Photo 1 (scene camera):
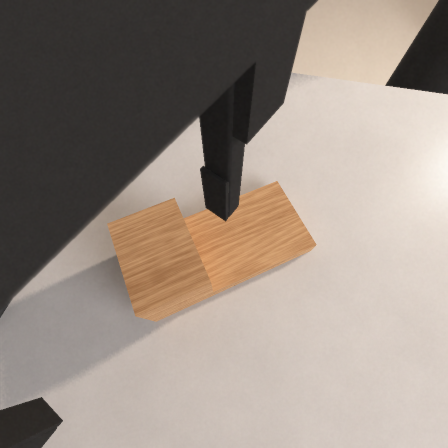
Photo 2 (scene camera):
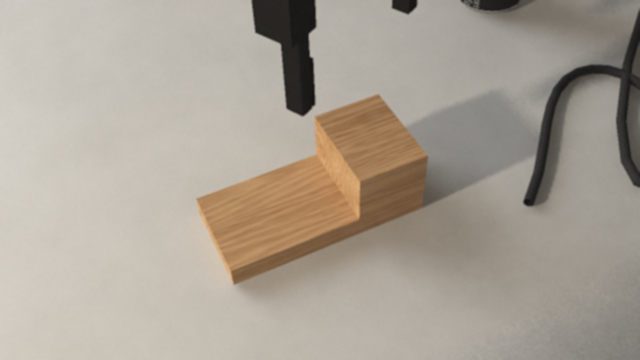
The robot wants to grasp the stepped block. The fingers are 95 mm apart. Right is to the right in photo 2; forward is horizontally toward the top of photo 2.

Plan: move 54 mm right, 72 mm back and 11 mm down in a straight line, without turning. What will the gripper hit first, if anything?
Nothing
